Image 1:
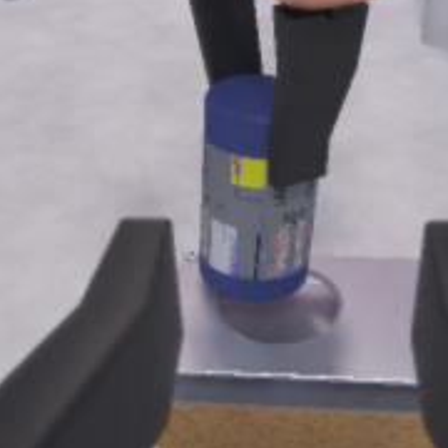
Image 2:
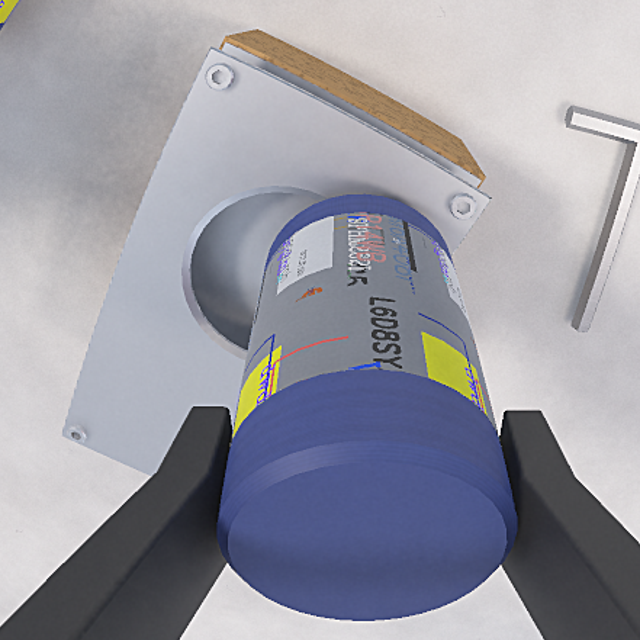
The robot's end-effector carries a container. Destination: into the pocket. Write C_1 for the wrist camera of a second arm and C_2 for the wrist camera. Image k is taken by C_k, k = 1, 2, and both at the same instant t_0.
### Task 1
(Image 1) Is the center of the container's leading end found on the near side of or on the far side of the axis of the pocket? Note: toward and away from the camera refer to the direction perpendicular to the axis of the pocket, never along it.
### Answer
far side
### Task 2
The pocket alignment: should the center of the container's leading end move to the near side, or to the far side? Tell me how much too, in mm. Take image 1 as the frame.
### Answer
18 mm to the near side
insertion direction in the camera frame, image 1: [0.01, 0.82, 0.57]
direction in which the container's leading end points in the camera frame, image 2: [0.00, -0.68, 0.73]
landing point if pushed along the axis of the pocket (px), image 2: (359, 272)
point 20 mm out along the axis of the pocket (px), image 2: (269, 318)
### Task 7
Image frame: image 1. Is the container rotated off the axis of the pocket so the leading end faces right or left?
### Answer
left
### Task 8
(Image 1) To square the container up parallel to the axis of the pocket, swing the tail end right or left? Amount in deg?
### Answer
5° left
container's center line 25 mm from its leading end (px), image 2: (361, 333)
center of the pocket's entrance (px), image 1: (280, 302)
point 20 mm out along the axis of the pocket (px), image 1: (279, 265)
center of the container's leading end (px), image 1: (253, 272)
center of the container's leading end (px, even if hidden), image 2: (359, 276)
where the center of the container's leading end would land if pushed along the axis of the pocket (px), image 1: (253, 277)
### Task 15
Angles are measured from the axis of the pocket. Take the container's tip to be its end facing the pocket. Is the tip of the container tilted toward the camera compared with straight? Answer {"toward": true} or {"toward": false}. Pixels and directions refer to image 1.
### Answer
{"toward": true}
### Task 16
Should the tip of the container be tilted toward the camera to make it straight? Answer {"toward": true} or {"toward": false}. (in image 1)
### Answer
{"toward": false}
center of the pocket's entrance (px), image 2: (279, 283)
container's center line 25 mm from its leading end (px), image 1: (256, 224)
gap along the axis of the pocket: 3 mm
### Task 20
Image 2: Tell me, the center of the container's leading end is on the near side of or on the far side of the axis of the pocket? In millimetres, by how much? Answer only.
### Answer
7 mm to the near side
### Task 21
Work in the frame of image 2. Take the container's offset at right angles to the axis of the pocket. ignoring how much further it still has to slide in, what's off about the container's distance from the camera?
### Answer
it's too close
